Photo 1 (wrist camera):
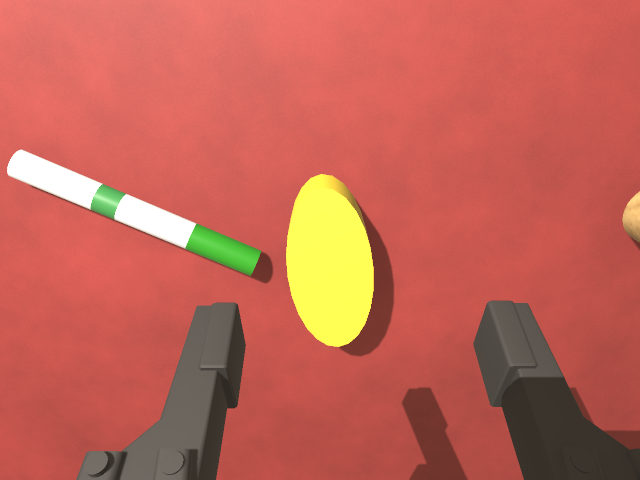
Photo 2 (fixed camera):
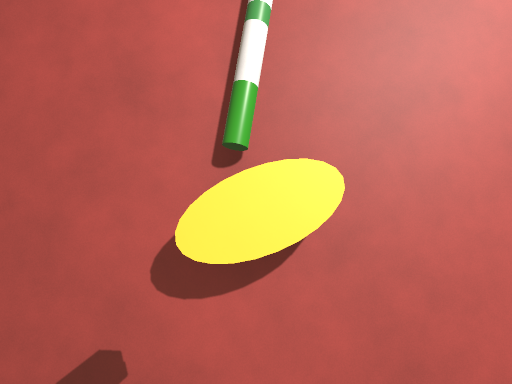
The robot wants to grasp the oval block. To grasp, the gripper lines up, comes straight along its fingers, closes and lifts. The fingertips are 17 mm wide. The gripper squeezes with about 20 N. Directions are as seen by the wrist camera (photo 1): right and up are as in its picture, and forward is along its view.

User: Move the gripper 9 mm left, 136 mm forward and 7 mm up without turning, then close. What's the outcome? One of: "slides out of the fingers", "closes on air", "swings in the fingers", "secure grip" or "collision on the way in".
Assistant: secure grip
